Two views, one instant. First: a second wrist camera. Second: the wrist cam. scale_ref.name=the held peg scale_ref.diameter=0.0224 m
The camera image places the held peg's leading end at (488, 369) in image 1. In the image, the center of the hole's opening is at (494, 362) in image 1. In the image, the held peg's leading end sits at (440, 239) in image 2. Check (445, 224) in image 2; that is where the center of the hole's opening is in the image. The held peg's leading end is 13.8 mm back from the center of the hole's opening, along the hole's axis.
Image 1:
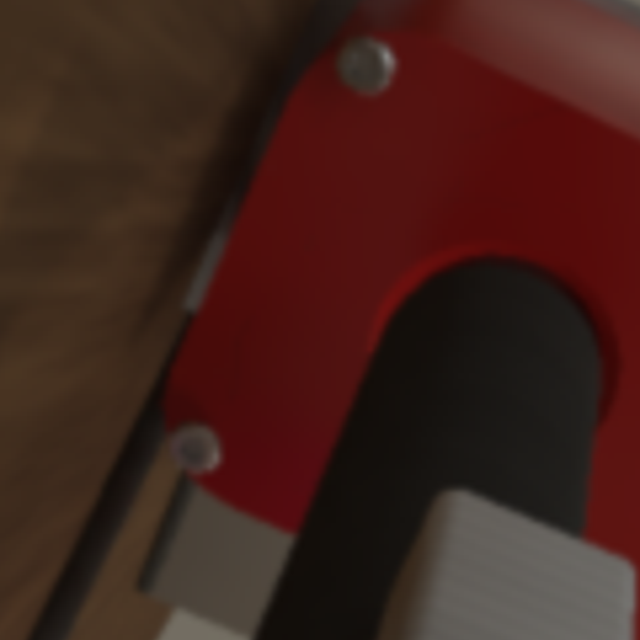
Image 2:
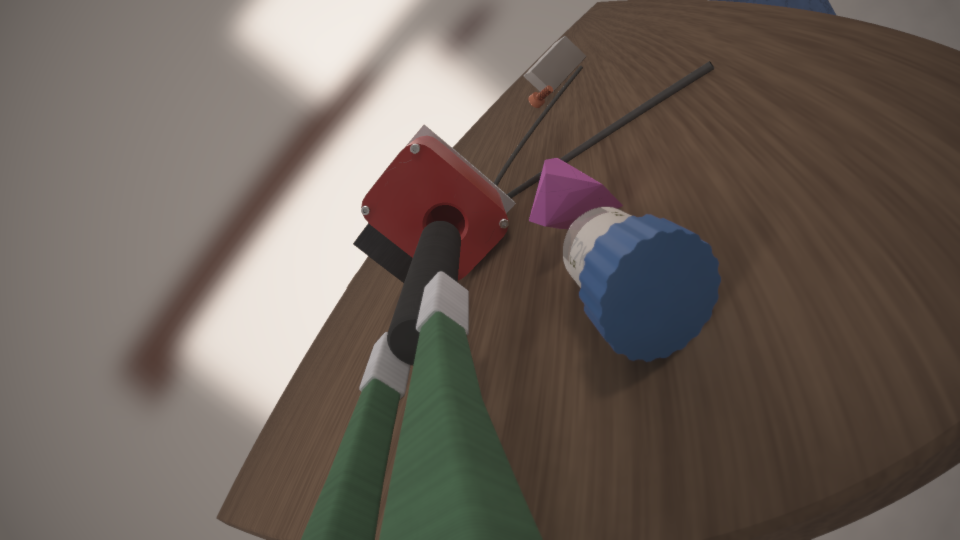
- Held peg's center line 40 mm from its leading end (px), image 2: (433, 271)
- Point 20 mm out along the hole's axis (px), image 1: (476, 433)
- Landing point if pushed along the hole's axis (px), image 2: (442, 231)

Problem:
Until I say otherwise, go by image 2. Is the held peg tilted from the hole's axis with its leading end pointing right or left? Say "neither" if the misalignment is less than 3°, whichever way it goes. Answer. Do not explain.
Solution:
neither

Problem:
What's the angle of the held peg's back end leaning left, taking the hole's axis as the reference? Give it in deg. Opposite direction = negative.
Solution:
1
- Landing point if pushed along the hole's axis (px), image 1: (500, 324)

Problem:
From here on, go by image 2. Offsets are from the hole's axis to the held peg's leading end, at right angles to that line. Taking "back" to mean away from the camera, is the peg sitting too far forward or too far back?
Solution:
too far back

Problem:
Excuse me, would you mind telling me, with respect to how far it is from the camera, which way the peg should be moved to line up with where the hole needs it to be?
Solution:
Nearer the camera

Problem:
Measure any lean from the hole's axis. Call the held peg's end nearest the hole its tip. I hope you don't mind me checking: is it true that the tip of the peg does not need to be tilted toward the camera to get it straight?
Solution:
Yes

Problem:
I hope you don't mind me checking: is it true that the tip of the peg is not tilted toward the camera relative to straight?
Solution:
No
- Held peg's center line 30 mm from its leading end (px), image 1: (460, 481)
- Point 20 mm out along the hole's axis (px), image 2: (443, 236)

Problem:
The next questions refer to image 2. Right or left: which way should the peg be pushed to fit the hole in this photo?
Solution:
It should be pushed to the right.

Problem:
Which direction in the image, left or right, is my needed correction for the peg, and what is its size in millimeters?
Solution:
Right, 1.1 mm
